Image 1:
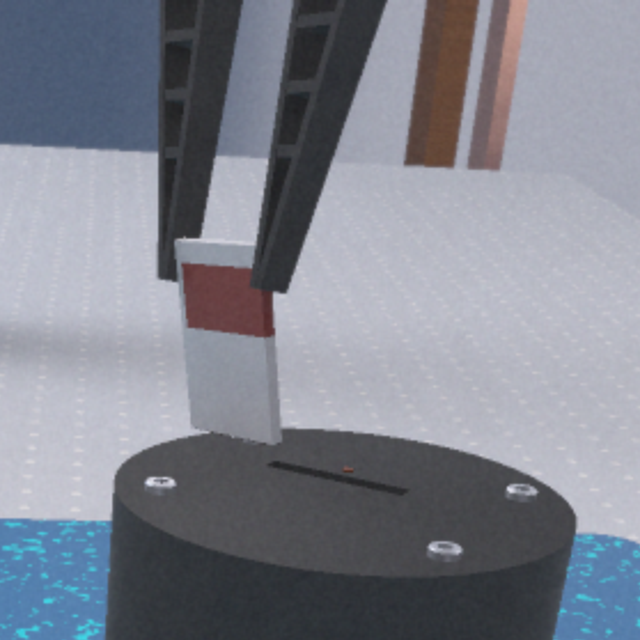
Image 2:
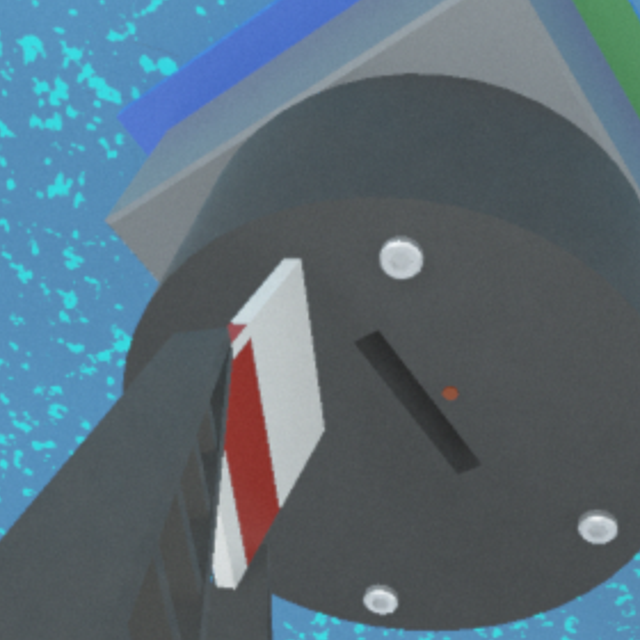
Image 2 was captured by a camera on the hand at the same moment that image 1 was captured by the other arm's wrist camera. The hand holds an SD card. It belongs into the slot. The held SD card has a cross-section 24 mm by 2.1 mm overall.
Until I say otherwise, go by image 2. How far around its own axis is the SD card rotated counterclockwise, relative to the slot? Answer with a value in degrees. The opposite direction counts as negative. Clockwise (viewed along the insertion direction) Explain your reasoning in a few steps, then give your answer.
Across its leading end, its midline runs from x=297, y=346 to x=313, y=347
Matched to the slot, that would run from x=299, y=350 to x=312, y=344
So it's rolled about 27° clockwise
Final answer: -27
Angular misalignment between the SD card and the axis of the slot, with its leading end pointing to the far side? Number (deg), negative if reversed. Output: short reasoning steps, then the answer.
Leading end at x=305, y=347
20 mm back along its center line: x=248, y=431
If it were straight, that would be at x=272, y=452
The difference has a component of 13.3 px to the near side
At about 6.7 px/mm, that's 13.3 / 6.7 = 2.0 mm
Its rear end leans asin(2.0 / 20) = 6° that way, so its leading end points to the far side
Final answer: 6
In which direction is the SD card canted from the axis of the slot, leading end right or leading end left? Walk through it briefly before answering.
Leading end at x=305, y=347
20 mm back along its center line: x=248, y=431
If it were straight, that would be at x=272, y=452
The difference has a component of 26.7 px left
At about 9.08 px/mm, that's 26.7 / 9.08 = 2.9 mm
Its rear end leans asin(2.9 / 20) = 8° that way, so its leading end points right
Final answer: right
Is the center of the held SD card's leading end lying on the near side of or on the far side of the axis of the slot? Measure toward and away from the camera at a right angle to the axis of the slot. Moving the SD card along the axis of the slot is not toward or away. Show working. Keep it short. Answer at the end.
Image 2: leading end at x=305, y=347, slot at x=419, y=405
Image 1: leading end at x=235, y=435, slot at x=336, y=477
Let g be the gap along the axis, d the offset away from image 2's camera, and s the offset to the right in image 2
s ≈ -16.1 mm
In image 2 it looks -5.0 mm out along the axis: 0.63 g + 0.77 d + 0.07 s = -5.0
In image 1 it looks 5.5 mm out along the axis: 0.96 g - 0.26 d + 0.12 s = 5.5
Solving: g = 5.2 mm, d = -9.3 mm
Final answer: near side
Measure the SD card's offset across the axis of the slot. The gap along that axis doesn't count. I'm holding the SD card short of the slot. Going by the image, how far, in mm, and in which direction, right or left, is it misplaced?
16.1 mm, left
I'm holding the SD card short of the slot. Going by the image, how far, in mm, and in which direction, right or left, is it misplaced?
16.1 mm, left
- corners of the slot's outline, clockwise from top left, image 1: x=264, y=465, x=274, y=460, x=410, y=490, x=402, y=495
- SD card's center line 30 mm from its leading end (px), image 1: x=221, y=253
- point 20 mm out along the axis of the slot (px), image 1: x=351, y=360
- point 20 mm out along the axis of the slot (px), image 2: x=403, y=510
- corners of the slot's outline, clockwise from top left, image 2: x=353, y=342, x=378, y=329, x=482, y=465, x=457, y=474
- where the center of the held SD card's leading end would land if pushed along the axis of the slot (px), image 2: x=312, y=324
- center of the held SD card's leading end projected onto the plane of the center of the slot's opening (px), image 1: x=232, y=464
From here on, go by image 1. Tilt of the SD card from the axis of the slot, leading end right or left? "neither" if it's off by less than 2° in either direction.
right
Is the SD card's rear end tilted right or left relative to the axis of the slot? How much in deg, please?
left, 10°
